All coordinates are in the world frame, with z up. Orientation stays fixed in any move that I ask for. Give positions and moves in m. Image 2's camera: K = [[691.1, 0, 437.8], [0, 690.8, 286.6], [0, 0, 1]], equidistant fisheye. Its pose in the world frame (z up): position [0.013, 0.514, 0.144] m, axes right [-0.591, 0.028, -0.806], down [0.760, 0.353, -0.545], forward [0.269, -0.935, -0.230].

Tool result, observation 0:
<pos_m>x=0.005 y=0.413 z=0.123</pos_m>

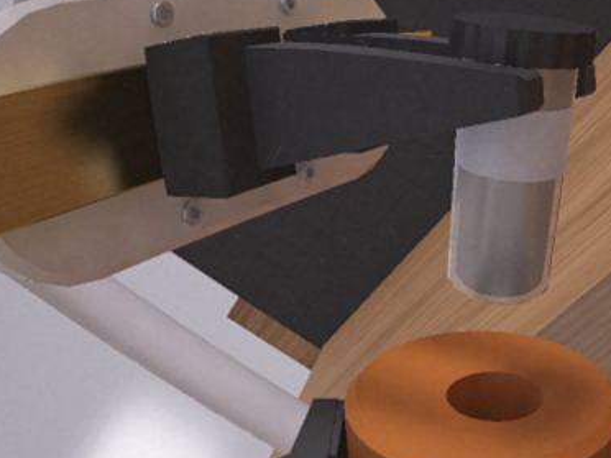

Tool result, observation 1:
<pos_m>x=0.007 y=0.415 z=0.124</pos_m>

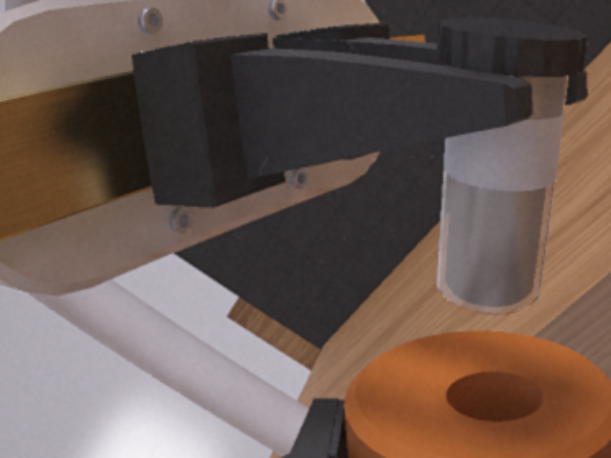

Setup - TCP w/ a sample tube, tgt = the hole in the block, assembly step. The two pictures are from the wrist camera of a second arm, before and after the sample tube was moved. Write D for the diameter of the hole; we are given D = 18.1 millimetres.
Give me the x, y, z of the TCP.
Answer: x=0.007 y=0.415 z=0.124
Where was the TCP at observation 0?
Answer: x=0.005 y=0.413 z=0.123
